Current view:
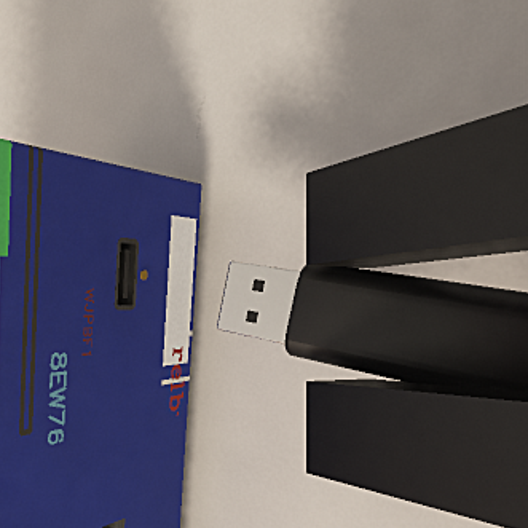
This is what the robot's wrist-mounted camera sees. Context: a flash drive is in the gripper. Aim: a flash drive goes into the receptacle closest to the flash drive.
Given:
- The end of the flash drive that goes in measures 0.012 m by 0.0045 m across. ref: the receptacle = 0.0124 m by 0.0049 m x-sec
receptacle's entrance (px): (126, 274)
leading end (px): (227, 295)
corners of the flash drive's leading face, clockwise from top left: (229, 260), (238, 261), (225, 328), (215, 329)
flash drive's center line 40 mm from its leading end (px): (506, 347)
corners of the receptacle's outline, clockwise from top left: (120, 241), (136, 243), (132, 305), (117, 305)
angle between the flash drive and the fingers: 34°
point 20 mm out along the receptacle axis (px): (217, 277)
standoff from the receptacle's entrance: 21.1 mm
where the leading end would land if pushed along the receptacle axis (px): (131, 289)
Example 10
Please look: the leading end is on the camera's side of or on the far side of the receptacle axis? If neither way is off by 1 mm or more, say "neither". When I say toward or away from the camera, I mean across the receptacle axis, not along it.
far side
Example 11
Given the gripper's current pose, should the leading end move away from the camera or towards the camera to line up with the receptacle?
towards
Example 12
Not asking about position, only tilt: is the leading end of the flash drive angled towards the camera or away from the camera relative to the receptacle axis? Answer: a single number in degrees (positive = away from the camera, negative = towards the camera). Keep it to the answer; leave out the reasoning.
-10
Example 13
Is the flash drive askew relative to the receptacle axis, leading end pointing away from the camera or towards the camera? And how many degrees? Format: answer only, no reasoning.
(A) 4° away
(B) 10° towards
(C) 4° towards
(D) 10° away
B
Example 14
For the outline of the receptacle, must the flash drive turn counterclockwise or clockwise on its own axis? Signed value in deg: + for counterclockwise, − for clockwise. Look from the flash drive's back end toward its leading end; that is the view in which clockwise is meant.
+2
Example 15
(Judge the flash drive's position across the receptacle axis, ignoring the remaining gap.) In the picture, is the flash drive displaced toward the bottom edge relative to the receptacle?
Yes
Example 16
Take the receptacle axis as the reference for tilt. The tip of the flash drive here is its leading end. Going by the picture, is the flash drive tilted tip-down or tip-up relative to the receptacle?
tip-up
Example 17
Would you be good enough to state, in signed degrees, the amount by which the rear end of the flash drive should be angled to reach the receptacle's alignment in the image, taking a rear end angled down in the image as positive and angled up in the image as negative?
-7°
